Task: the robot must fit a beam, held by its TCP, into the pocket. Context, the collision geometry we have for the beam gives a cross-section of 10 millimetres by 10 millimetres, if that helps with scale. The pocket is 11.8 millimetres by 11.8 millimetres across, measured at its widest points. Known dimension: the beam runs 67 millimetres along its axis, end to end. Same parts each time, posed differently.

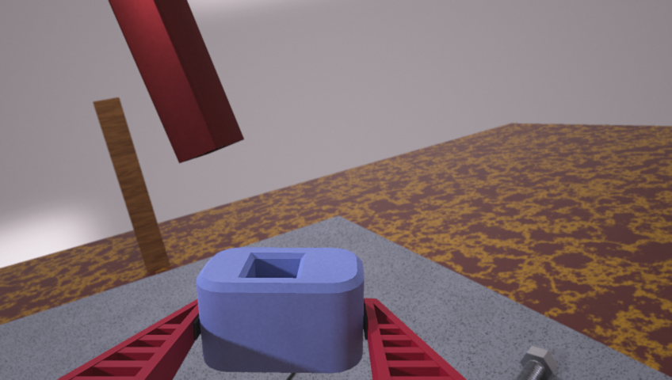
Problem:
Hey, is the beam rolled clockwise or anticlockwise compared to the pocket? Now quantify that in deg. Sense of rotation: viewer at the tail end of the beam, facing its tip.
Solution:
17° clockwise

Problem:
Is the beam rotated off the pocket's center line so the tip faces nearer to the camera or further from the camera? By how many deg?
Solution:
11° nearer

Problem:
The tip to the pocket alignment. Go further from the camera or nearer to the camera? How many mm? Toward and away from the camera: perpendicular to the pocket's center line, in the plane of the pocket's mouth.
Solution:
9.3 mm further

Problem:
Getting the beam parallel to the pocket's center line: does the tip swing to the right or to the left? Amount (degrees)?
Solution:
19° left

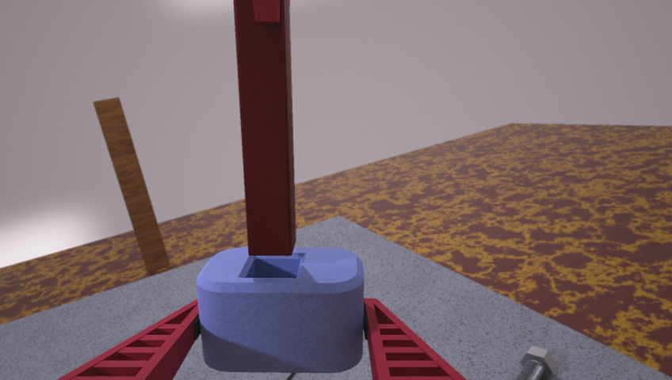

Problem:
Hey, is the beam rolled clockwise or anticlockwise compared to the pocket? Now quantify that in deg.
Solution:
0°

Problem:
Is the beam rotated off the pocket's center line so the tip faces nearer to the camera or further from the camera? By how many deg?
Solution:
0°

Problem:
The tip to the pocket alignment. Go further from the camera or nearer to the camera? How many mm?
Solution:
0.0 mm

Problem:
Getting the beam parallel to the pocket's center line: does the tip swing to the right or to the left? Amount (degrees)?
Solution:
0°

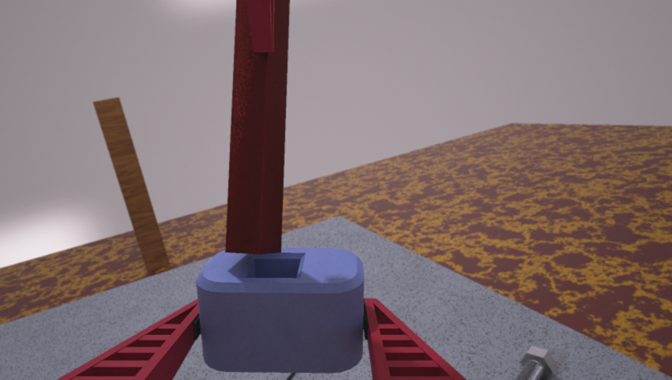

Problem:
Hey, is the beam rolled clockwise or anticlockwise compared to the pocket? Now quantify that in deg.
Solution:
23° clockwise

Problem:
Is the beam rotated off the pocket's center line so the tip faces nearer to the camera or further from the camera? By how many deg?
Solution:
19° nearer

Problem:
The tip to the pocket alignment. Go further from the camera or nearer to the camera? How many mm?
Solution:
2.2 mm nearer

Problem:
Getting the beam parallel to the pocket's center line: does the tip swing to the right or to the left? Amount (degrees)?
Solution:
5° right

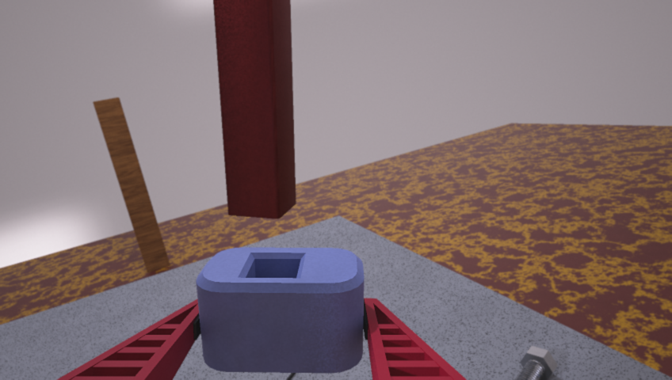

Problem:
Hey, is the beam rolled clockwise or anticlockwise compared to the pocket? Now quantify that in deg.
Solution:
12° clockwise

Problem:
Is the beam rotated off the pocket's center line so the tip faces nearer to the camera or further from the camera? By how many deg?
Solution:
0°

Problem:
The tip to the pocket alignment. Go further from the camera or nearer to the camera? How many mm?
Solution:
18.4 mm further

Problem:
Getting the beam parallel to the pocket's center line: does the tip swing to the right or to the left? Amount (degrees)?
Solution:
0°

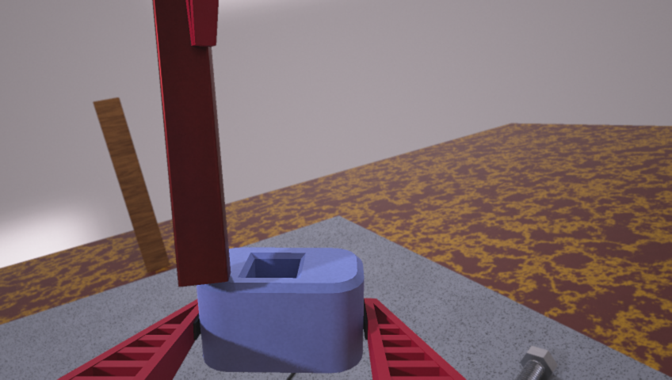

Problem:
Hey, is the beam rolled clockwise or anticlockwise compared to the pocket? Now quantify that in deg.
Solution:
12° anticlockwise

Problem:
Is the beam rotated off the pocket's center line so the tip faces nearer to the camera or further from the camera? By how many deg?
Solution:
14° nearer

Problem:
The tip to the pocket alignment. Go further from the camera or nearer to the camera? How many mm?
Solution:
7.6 mm further

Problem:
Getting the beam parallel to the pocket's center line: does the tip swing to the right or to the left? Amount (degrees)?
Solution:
1° left

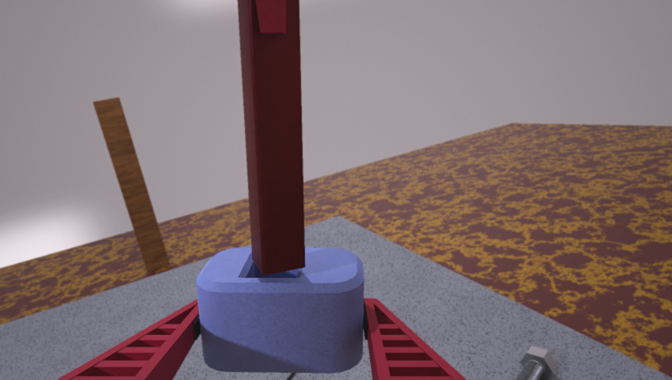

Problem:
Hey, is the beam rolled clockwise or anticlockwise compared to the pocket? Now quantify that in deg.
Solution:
26° anticlockwise

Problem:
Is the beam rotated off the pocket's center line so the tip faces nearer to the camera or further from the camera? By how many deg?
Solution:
0°

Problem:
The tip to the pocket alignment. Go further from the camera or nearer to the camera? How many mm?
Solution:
4.0 mm further

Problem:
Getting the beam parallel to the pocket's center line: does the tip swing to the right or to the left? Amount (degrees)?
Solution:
0°

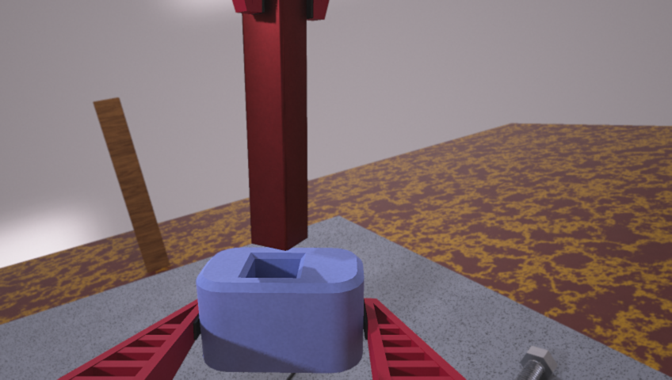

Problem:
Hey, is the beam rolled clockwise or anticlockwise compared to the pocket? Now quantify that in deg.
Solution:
25° clockwise

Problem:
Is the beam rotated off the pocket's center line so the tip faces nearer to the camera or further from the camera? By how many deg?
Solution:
0°

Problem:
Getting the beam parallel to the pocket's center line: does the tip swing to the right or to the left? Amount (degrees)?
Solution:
1° right

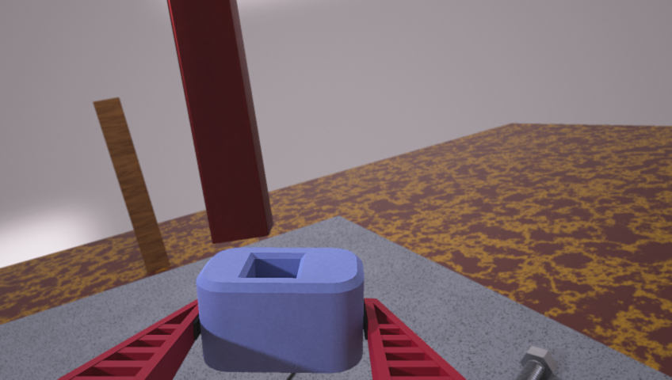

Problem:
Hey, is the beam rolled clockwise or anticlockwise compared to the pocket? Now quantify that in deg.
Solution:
4° anticlockwise

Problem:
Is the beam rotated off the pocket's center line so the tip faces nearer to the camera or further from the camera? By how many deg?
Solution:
8° nearer

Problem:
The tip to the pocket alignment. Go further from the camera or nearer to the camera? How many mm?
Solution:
20.1 mm further

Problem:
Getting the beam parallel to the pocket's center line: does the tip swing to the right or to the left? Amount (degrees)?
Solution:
6° left
